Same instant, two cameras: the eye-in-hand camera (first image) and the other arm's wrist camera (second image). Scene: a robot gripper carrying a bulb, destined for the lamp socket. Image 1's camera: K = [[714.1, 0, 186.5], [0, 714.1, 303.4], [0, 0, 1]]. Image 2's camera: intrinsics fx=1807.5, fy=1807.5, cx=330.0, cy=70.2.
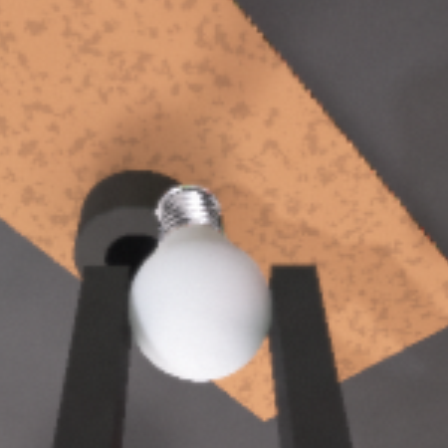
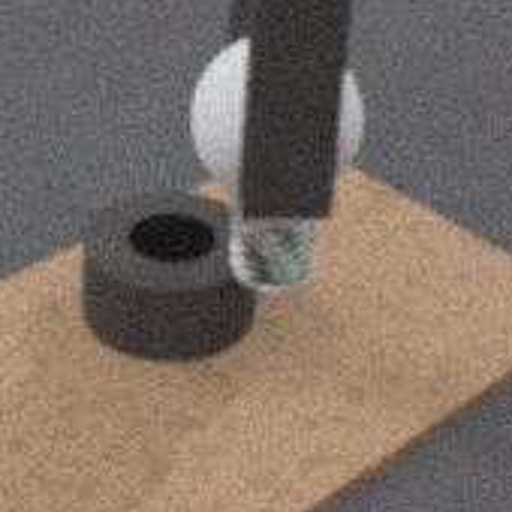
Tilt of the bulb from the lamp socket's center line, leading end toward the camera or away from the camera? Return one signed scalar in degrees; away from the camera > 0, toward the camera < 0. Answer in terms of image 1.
-2
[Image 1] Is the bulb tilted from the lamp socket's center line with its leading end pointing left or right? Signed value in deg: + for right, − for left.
-4
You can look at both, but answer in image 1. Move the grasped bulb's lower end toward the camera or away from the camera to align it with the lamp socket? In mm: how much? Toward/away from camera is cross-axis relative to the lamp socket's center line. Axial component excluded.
14.7 mm away
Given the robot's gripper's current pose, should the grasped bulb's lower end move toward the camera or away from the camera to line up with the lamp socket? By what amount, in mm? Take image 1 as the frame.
14.7 mm away
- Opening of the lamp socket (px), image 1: [138, 260]
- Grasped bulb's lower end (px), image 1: [188, 208]
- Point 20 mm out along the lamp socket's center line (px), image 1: [132, 330]
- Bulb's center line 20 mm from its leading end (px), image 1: [197, 282]
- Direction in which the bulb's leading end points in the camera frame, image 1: [-0.07, -0.71, 0.70]
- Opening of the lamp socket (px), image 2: [172, 237]
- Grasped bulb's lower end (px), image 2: [272, 267]
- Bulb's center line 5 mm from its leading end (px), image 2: [273, 240]
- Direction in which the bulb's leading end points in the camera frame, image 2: [-0.04, 0.84, 0.55]
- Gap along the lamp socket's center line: 2.0 mm
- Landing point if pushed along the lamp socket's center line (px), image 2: [271, 279]
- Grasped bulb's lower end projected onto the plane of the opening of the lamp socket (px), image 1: [188, 202]
